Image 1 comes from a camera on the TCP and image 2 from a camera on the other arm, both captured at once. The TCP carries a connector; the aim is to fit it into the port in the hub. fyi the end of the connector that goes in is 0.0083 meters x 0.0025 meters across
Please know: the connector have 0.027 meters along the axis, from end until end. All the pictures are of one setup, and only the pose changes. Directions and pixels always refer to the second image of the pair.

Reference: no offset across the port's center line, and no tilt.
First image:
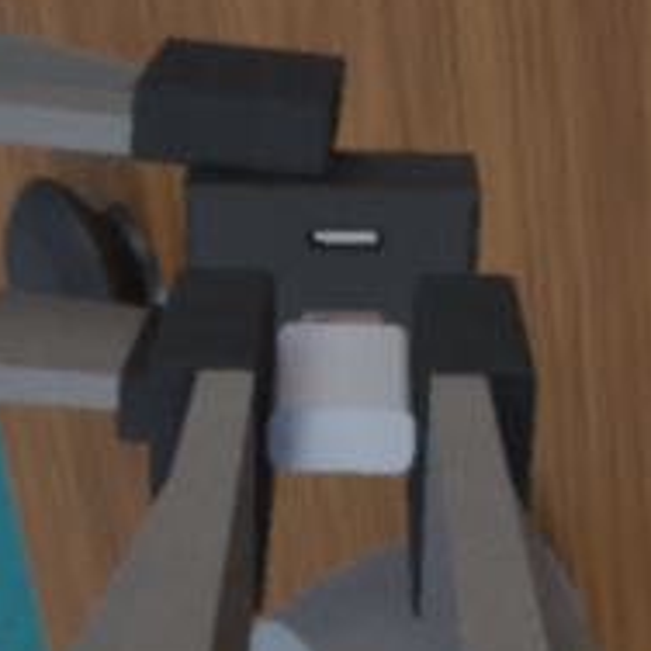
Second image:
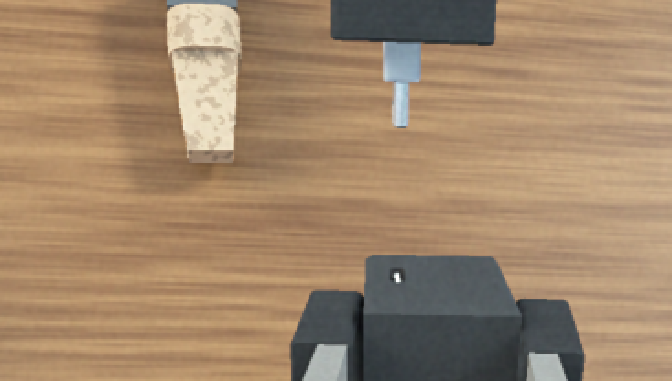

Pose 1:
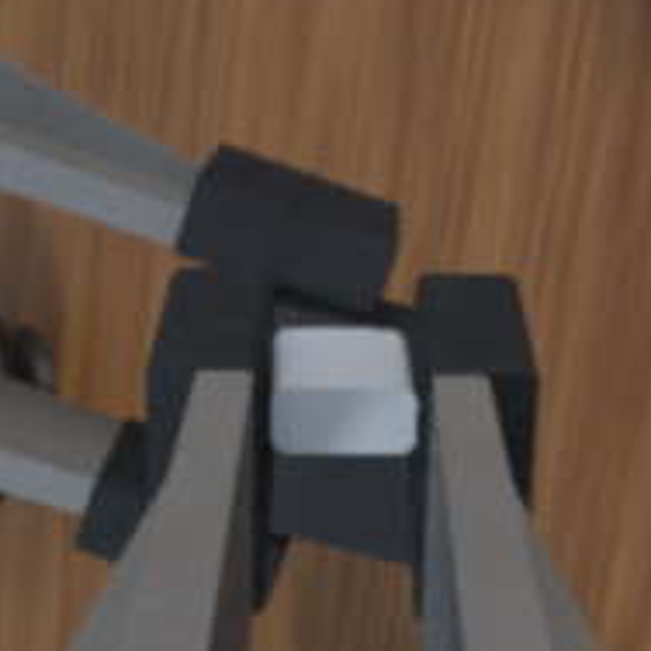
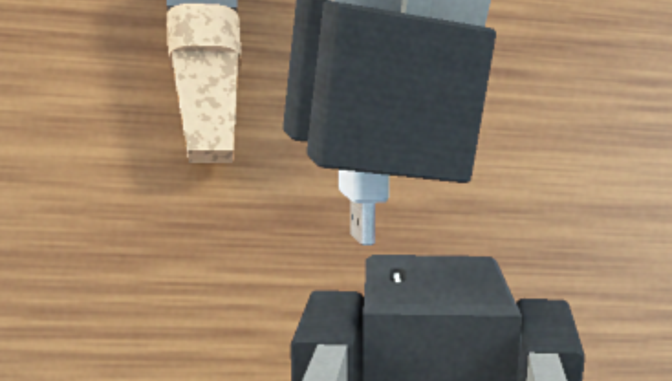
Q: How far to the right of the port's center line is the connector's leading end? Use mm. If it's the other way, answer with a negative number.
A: -5.7
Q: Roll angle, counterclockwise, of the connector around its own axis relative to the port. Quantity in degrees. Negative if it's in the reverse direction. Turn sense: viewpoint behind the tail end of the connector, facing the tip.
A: +14
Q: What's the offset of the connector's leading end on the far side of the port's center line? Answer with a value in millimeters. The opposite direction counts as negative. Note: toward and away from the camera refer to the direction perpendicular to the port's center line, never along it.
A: -6.2
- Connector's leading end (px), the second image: (362, 239)
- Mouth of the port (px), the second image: (397, 274)
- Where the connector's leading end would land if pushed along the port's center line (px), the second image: (362, 284)

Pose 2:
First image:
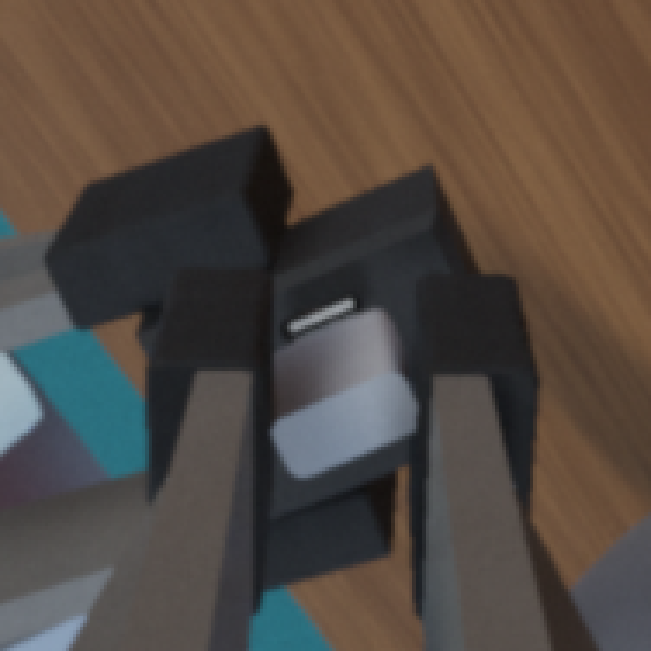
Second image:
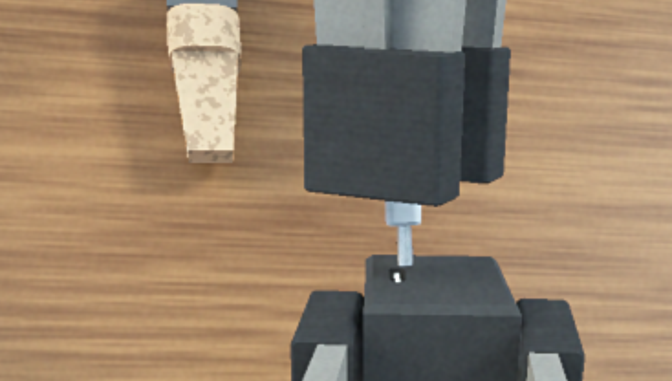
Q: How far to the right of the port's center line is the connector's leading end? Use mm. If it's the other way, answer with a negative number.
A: +1.3
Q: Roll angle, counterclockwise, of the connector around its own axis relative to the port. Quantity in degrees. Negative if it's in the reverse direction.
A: -1
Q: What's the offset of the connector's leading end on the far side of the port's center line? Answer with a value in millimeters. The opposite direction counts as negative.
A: +0.7
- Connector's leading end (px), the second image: (405, 262)
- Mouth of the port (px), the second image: (397, 274)
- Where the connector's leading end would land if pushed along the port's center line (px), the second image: (405, 273)

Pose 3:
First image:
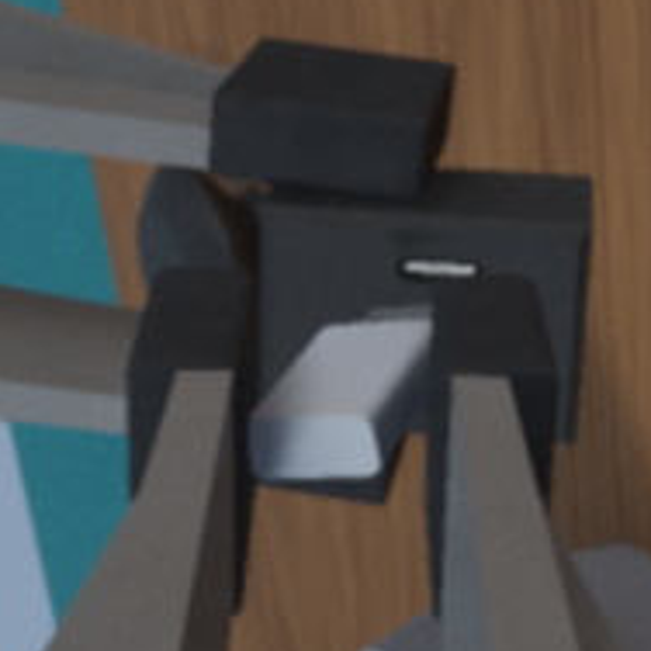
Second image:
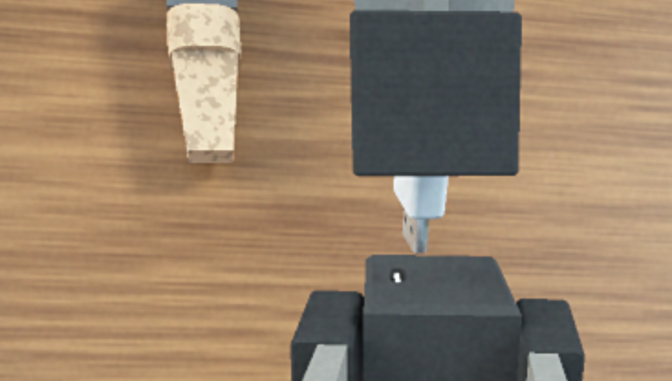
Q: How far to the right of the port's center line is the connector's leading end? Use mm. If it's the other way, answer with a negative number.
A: +2.7
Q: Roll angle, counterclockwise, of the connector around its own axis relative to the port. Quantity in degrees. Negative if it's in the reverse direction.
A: +14
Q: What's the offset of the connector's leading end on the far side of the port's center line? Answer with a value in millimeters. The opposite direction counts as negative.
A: -2.3
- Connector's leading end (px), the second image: (414, 242)
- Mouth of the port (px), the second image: (397, 274)
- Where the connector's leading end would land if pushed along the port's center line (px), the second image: (413, 278)

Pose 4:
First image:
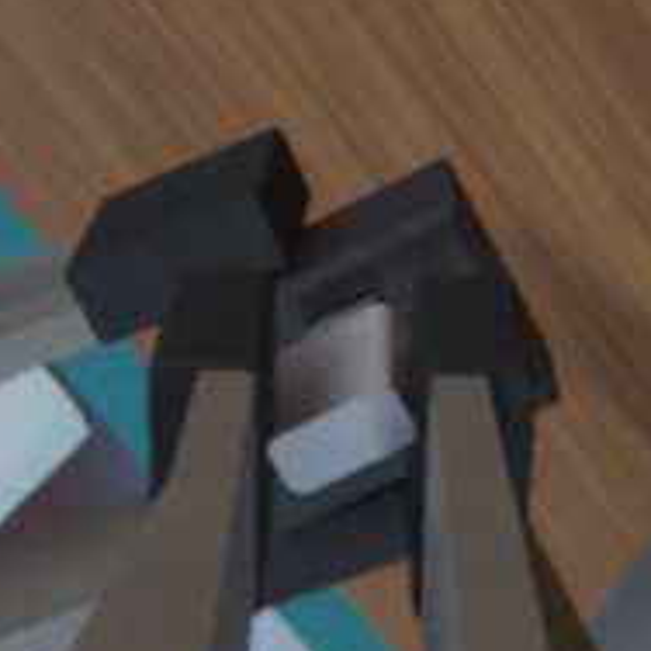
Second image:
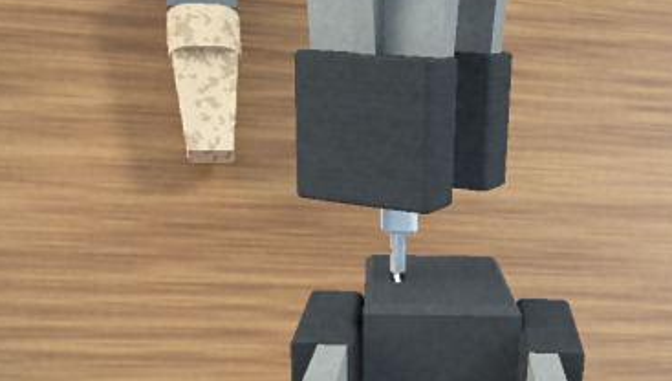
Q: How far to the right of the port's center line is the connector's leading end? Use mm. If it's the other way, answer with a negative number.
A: 0.0
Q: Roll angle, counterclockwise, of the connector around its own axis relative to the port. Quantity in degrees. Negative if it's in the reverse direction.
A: 0
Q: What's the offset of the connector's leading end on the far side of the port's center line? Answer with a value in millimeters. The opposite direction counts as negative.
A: 0.0
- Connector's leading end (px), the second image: (397, 267)
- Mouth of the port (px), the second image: (397, 274)
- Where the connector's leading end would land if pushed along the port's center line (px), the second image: (397, 274)

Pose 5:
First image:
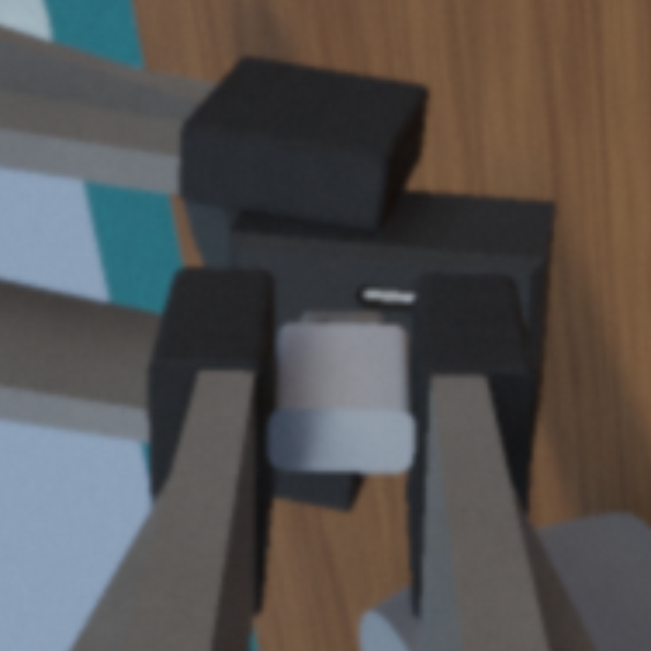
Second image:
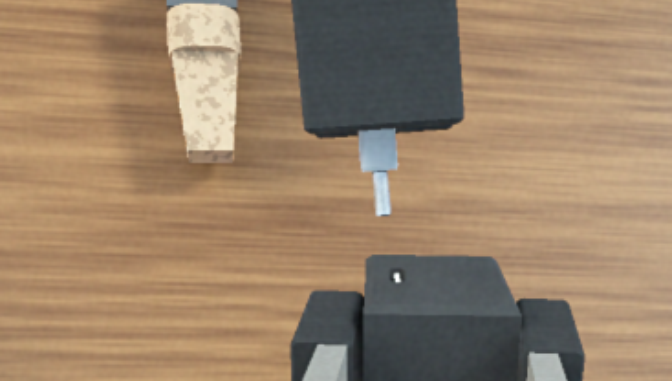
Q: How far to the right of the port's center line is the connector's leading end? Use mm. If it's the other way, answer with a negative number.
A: -2.4
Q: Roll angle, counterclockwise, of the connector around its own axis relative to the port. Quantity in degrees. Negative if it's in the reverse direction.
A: 0
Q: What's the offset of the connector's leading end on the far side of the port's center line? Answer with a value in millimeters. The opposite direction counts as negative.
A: -3.7
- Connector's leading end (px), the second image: (383, 214)
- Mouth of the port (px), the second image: (397, 274)
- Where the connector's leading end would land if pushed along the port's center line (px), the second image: (382, 280)
